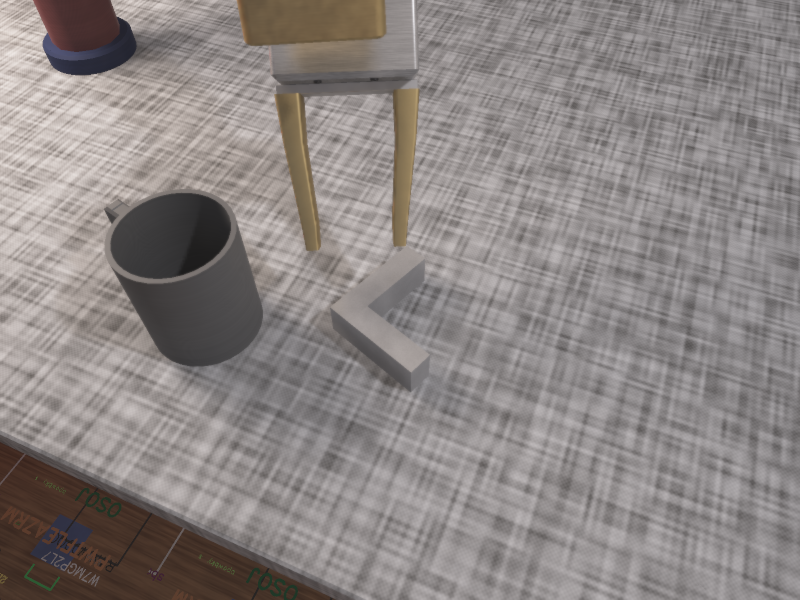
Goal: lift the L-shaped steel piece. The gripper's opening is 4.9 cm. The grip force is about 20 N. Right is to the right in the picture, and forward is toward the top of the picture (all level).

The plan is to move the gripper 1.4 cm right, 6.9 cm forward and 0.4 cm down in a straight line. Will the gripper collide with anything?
No.
